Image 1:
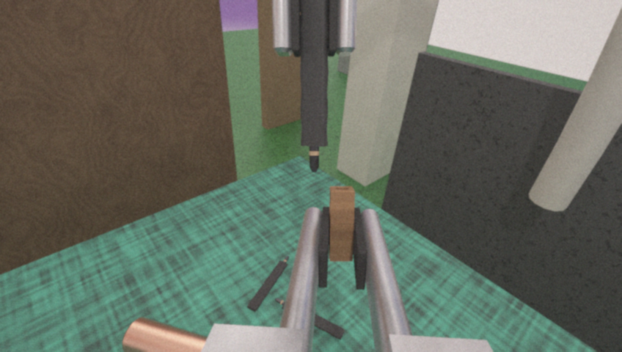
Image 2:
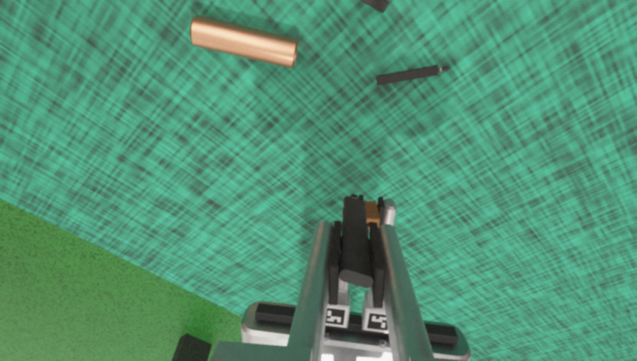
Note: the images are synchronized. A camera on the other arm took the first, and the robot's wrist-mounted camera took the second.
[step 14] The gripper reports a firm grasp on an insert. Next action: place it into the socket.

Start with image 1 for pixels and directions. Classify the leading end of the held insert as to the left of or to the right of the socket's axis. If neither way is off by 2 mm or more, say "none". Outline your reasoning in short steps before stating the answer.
Tip at (314, 172), socket at (341, 188)
Gap along the axis ≈ 2.0 mm
Pushed straight in, it lands at (314, 177)
Its miss has a component of 27.8 px left
Scale that way ≈ 2.91 px/mm
Offset = 27.8 / 2.91 = 9.6 mm
Answer: left
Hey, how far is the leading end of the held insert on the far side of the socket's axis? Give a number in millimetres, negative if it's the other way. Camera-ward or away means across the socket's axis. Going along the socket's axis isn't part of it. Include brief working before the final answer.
Image 1: tip at (314, 172), socket at (341, 188)
Image 2: tip at (354, 195), socket at (371, 224)
Let g be the gap along the axis, d the offset away from image 1's camera, and s the offset to the right in image 1
s ≈ -9.6 mm
In image 1 it looks 5.6 mm out along the axis: 0.97 g + 0.25 d + 0.01 s = 5.6
In image 2 it looks -14.4 mm out along the axis: 0.42 g - 0.88 d + 0.2 s = -14.4
Solving: g = 2.0 mm, d = 15.1 mm
Answer: 15.1
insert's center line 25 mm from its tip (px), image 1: (314, 102)
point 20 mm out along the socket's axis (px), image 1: (343, 125)
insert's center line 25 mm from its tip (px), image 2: (354, 216)
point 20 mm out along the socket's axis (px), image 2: (374, 244)
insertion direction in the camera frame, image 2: [0.10, -0.29, 0.95]
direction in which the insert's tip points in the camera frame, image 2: [0.10, -0.29, 0.95]
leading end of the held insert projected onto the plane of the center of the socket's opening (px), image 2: (354, 193)
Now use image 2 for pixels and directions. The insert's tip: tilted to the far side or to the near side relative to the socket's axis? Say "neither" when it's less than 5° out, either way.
neither
